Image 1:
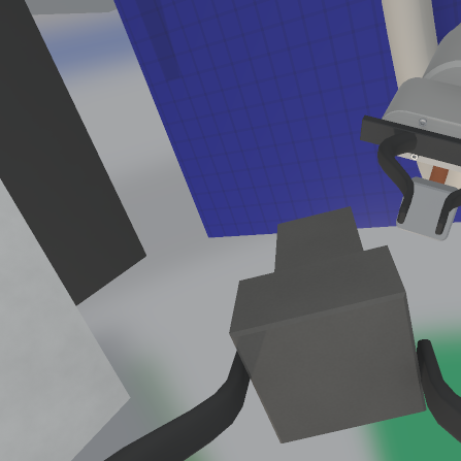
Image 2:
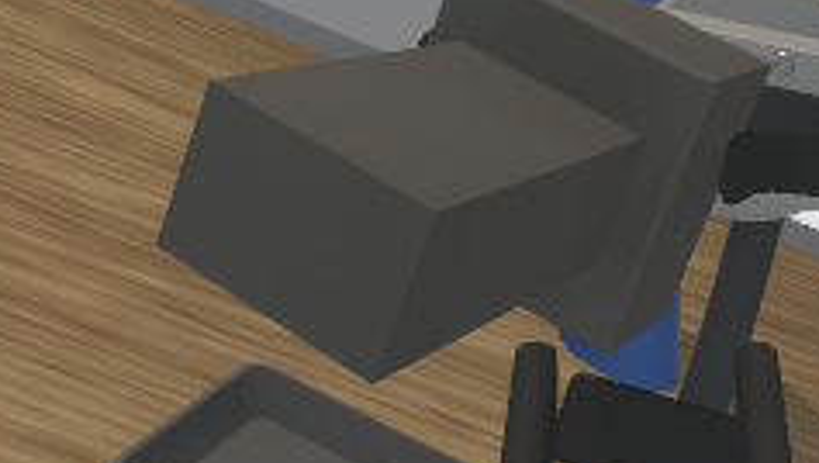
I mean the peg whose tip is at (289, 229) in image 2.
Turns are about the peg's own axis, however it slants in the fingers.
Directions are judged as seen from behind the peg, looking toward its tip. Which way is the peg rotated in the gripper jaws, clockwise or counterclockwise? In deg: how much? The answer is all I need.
13 deg counterclockwise

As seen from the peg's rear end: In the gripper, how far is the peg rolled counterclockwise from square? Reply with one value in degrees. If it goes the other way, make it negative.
13

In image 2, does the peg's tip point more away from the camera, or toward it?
Toward

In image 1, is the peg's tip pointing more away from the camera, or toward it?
Away
